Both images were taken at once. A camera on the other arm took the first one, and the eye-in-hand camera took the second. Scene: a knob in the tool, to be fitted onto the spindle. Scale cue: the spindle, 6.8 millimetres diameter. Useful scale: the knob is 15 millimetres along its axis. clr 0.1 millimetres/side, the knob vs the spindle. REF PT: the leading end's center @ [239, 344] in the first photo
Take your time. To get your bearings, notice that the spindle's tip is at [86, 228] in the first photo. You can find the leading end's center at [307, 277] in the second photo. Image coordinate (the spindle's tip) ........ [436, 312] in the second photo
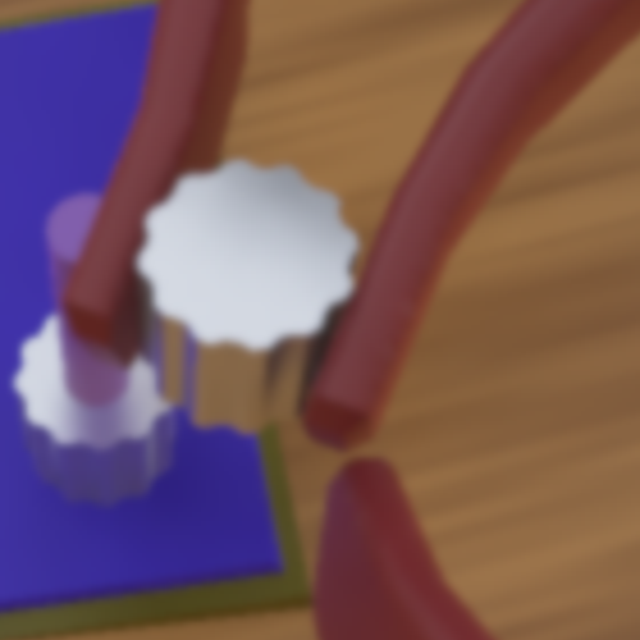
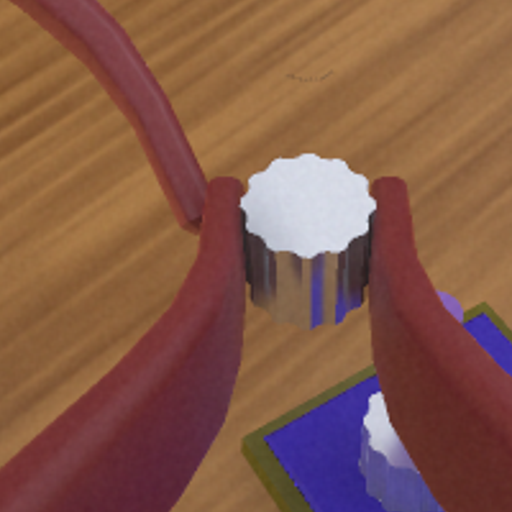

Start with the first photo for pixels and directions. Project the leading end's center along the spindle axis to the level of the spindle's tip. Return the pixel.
[239, 345]

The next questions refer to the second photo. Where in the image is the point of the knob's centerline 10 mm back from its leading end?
[307, 228]

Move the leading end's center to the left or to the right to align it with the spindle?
right

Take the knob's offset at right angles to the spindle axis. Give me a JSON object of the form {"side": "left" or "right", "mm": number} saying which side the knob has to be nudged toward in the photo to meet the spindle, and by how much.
{"side": "right", "mm": 16}

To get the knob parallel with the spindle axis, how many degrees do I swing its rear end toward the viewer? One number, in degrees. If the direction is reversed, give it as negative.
0

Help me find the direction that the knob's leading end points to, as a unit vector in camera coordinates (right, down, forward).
[0.00, 0.64, 0.77]

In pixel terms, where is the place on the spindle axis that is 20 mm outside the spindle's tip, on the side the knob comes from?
[452, 211]

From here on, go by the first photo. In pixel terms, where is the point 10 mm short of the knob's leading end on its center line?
[244, 284]

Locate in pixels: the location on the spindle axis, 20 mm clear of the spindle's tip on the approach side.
[77, 89]

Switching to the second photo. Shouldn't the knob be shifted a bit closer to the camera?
Yes

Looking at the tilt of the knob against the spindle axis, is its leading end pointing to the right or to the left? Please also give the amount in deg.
0°

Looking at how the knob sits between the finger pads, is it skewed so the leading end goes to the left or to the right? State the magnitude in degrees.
0°

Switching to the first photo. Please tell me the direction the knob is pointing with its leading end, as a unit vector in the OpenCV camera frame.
[0.12, 0.38, 0.92]

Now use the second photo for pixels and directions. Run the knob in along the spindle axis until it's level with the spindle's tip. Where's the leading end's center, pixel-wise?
[307, 278]

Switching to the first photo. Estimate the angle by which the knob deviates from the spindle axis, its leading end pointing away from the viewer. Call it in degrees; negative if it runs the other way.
0

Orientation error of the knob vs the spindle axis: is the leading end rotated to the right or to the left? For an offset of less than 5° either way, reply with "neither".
neither
